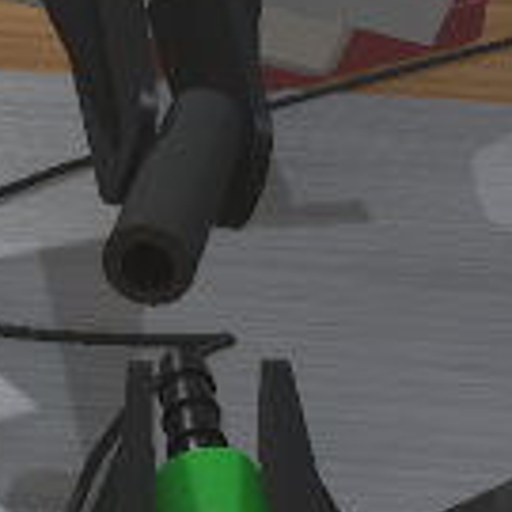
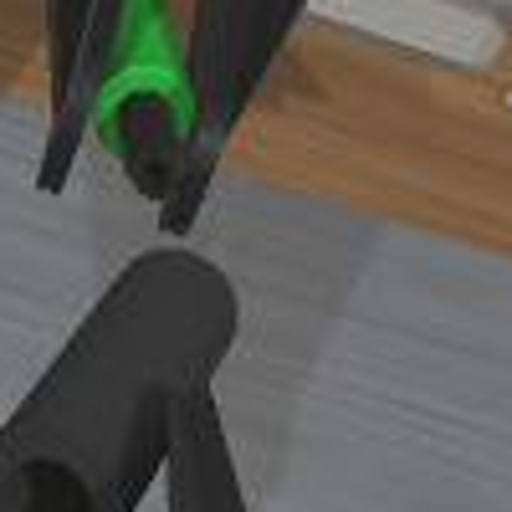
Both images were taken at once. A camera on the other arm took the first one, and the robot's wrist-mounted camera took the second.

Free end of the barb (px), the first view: (181, 364)
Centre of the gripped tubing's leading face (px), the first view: (147, 267)
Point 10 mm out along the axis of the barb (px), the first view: (170, 309)
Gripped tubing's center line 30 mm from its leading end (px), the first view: (192, 155)
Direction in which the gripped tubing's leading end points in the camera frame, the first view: [-0.18, 0.44, -0.88]
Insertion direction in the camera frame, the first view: [0.14, 0.51, -0.85]
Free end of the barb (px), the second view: (157, 176)
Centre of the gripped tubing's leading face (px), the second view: (175, 308)
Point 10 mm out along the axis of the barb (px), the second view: (164, 212)
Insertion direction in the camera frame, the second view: [-0.05, -0.29, 0.95]
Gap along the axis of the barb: 23.7 mm
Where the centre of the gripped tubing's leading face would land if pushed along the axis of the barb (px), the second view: (157, 214)
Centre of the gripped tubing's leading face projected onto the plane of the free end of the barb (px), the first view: (169, 391)

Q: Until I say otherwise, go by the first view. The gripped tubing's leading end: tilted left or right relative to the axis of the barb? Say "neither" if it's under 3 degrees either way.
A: Left

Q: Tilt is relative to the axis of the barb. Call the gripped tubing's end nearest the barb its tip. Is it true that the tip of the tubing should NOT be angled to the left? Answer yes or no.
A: yes

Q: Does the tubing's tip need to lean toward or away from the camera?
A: It needs to lean away from the camera.

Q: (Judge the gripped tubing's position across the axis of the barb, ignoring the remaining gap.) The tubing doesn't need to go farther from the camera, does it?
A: No, it doesn't.

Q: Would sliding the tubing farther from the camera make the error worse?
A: Yes

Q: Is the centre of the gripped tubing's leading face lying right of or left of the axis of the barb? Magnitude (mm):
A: Left, 1.9 mm

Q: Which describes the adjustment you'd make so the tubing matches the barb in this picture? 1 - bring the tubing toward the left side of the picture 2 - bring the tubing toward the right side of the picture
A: 2

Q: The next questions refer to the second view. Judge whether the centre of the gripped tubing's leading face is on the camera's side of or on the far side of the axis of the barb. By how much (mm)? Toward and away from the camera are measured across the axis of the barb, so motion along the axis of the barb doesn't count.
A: Far side, 4.0 mm

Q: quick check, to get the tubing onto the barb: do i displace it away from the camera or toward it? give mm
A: toward the camera, 4.0 mm
